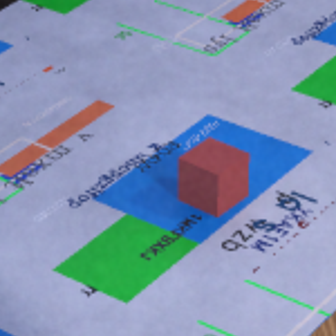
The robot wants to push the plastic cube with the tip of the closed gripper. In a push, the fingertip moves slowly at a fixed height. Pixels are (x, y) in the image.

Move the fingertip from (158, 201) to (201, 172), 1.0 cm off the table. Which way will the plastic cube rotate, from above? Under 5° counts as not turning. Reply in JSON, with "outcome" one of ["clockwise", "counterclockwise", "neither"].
{"outcome": "clockwise"}
